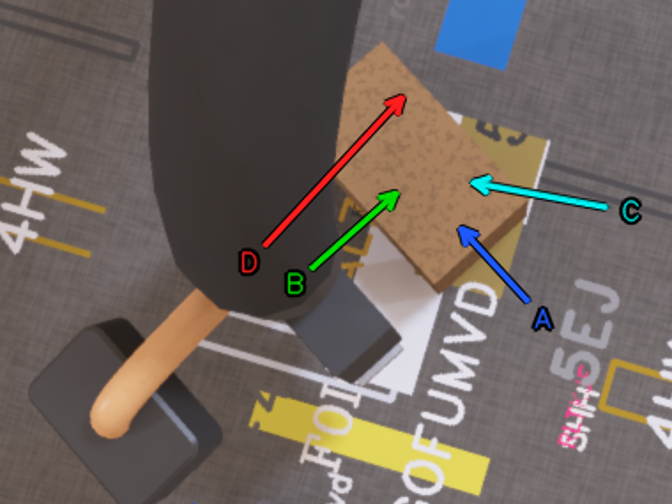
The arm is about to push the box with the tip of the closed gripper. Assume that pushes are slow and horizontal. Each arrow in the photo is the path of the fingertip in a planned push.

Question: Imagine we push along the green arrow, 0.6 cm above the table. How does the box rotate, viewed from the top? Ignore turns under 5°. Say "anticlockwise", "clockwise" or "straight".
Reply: straight
